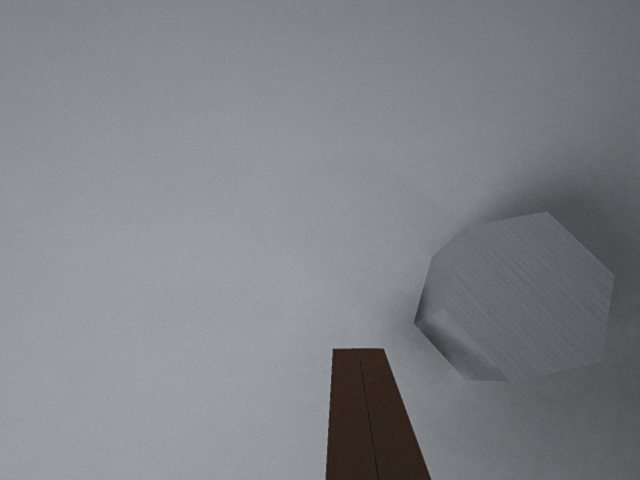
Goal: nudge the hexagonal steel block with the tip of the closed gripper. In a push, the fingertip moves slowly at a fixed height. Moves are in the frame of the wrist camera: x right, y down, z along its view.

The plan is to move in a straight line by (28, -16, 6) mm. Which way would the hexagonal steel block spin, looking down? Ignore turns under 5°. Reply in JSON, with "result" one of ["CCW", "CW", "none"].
{"result": "CW"}

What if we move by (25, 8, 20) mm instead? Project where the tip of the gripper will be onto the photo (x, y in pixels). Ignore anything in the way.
(428, 365)

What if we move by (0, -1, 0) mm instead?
(356, 353)
